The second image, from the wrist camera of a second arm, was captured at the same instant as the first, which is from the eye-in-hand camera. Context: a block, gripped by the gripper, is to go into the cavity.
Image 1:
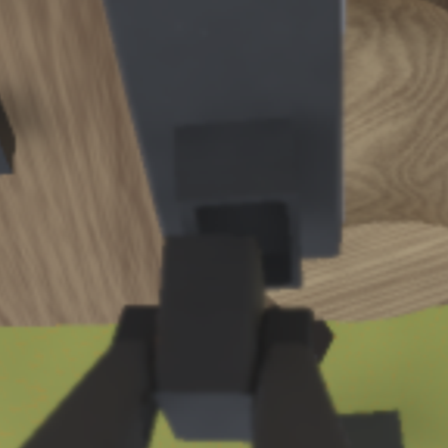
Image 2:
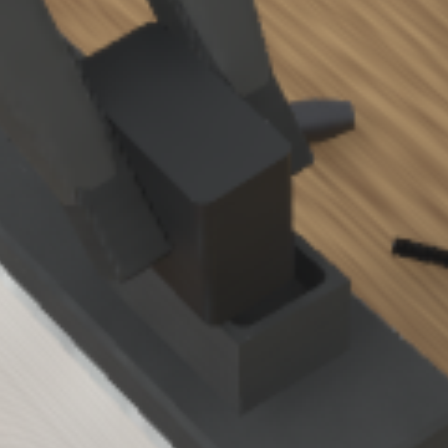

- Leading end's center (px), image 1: (217, 271)
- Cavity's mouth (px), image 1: (244, 248)
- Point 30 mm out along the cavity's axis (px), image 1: (257, 444)
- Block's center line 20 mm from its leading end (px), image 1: (211, 404)
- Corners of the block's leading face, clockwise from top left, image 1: (161, 234), (257, 235), (266, 303), (183, 302)
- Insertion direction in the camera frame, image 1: [-0.09, -0.78, 0.62]
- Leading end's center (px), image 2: (189, 233)
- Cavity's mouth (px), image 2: (218, 240)
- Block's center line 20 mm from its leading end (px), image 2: (178, 121)
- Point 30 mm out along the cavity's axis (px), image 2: (211, 47)
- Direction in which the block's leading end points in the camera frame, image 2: [0.06, 0.66, 0.75]
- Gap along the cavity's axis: 3.5 mm
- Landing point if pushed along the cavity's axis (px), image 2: (190, 254)
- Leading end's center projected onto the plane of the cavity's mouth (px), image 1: (216, 249)
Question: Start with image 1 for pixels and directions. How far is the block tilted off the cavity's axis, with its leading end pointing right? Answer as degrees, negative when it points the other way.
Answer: +5
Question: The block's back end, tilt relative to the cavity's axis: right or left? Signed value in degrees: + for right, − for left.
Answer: -5
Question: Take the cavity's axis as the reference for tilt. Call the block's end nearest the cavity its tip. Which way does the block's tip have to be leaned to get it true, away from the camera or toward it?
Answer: Away
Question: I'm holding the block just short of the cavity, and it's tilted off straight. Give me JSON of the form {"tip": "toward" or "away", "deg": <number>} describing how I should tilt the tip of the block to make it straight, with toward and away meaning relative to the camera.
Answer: {"tip": "away", "deg": 5}
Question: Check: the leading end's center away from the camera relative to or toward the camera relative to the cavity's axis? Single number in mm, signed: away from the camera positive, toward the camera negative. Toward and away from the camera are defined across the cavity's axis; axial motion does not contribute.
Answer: 0.0
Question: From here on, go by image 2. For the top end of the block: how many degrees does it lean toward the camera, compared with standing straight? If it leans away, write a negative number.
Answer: +7°
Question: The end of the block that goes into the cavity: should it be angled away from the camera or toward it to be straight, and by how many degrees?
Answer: Toward the camera, 7°
